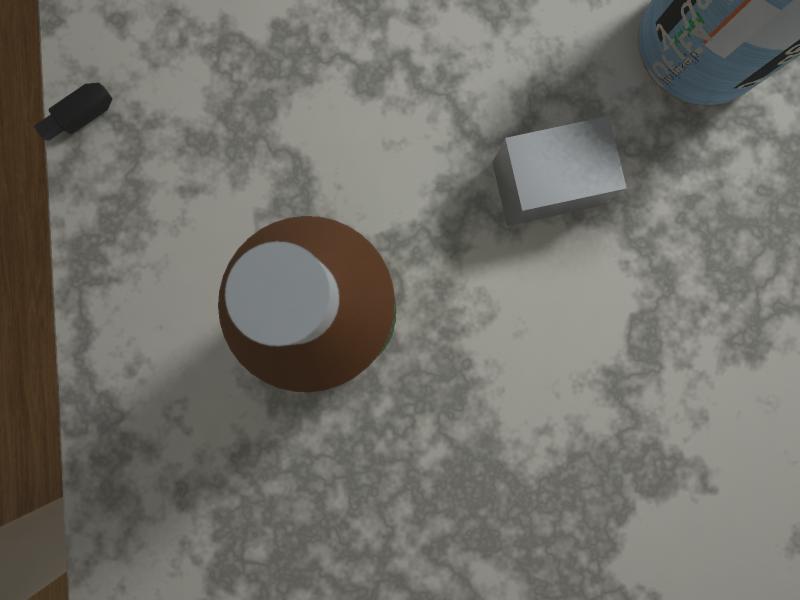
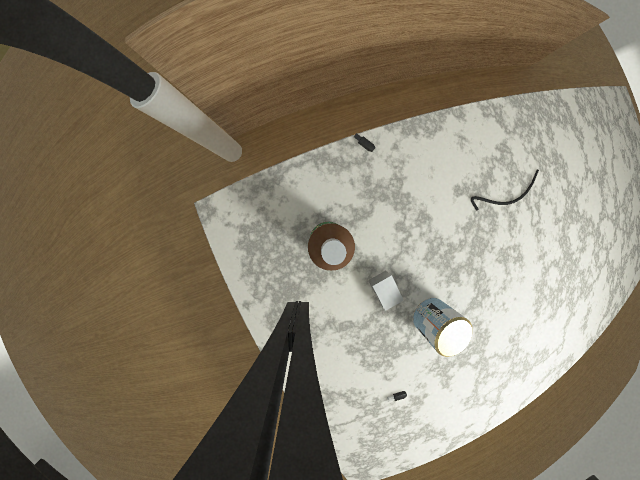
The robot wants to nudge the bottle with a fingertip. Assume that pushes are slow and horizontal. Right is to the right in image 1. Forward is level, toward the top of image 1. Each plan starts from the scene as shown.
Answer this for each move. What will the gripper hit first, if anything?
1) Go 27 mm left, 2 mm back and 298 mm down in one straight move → The bottle
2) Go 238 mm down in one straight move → The bottle
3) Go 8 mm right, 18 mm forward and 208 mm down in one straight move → The bottle
